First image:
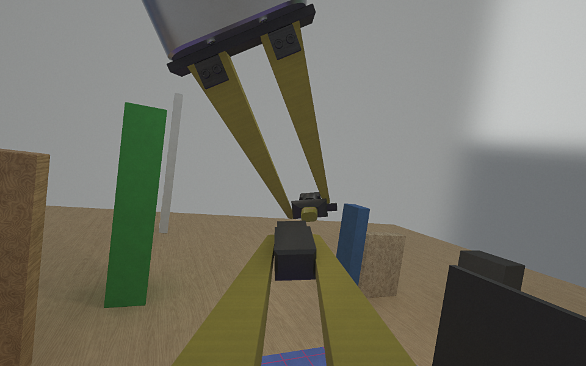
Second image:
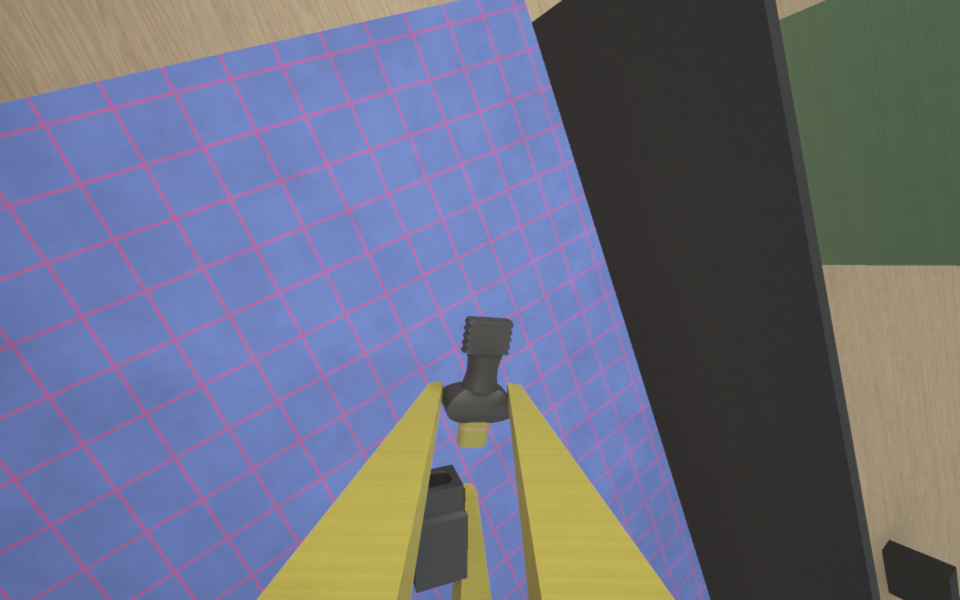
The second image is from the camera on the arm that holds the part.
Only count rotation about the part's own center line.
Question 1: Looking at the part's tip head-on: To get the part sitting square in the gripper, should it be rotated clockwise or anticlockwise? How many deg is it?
anticlockwise, 15.7°
